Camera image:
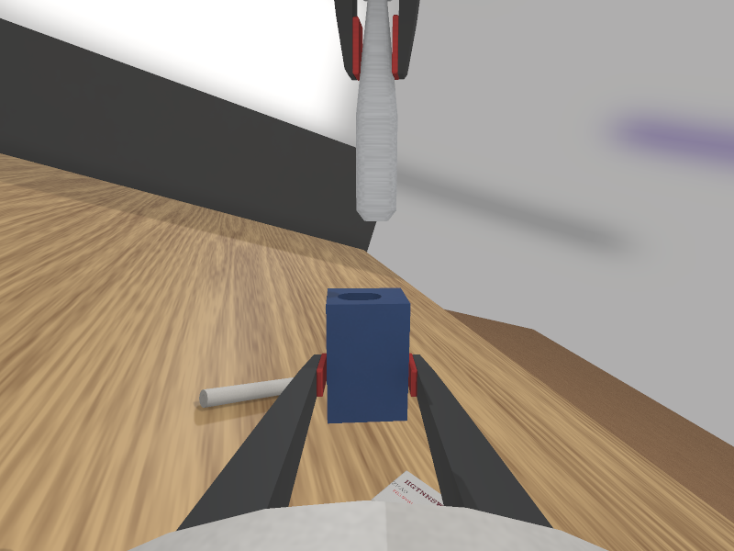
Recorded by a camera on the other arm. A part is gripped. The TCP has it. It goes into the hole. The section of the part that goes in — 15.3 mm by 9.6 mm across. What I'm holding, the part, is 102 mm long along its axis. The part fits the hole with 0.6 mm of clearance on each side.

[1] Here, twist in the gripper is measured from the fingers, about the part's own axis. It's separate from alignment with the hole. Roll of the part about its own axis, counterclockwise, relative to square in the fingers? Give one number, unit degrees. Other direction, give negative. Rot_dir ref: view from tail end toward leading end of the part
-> 8
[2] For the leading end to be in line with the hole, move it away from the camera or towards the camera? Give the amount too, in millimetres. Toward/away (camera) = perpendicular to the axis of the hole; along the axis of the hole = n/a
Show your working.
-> Leading end at (376, 220), hole at (359, 296)
Gap along the axis ≈ 27.5 mm
Pushed straight in, it lands at (375, 290)
Its miss has a component of 6.2 px away from the camera
Scale that way ≈ 0.63 px/mm
Offset = 6.2 / 0.63 = 9.8 mm
So: Towards, 9.8 mm
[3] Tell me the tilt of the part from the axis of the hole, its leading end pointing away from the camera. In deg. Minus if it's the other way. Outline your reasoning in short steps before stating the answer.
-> If it were straight, the part would be seen about 86° from end-on
It's seen about 86° from end-on
Its tail end leans 86 - 86 = 0°
So: 0
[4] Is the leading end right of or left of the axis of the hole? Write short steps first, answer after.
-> Leading end at (376, 220), hole at (359, 296)
Gap along the axis ≈ 27.5 mm
Pushed straight in, it lands at (375, 290)
Its miss has a component of 15.8 px right
Scale that way ≈ 2.59 px/mm
Offset = 15.8 / 2.59 = 6.1 mm
So: Right
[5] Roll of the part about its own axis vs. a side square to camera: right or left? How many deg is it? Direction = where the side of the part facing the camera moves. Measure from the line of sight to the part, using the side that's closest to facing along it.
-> Right, 1°
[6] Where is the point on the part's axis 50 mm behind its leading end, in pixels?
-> (376, 81)
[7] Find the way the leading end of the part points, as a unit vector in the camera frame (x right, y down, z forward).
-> [0.00, 0.98, 0.20]
